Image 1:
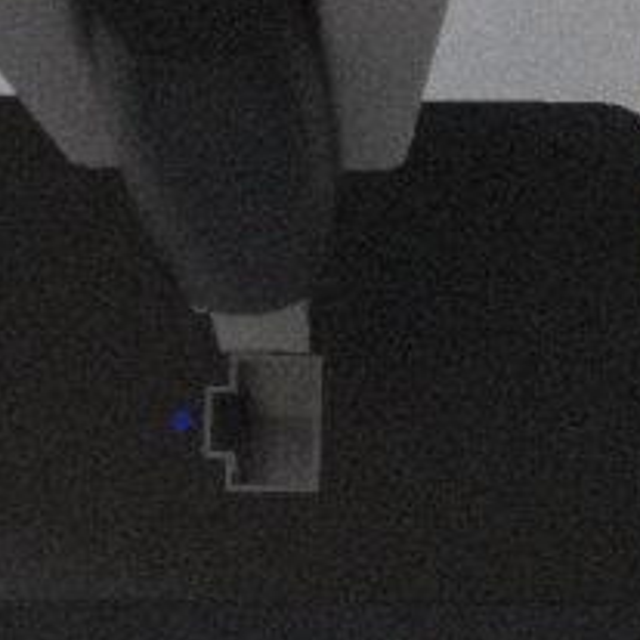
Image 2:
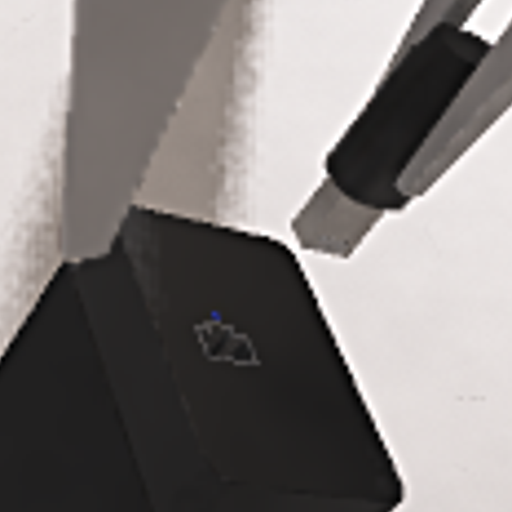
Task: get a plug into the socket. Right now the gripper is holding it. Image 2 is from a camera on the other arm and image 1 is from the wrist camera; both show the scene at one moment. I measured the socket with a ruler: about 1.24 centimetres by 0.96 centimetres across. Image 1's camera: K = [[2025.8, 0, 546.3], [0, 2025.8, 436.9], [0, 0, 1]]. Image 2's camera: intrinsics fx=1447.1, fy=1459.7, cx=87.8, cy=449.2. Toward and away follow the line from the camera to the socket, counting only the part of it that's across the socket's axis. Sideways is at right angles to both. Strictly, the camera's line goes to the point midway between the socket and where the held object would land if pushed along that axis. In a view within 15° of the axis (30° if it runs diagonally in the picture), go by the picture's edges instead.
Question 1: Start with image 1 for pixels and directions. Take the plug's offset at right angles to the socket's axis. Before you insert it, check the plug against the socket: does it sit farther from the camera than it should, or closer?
Closer
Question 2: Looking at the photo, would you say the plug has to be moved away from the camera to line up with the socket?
Yes
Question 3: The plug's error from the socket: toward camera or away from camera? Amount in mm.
Toward camera, 1 mm.
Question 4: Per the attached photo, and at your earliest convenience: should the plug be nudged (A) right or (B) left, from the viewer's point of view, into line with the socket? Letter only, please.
B
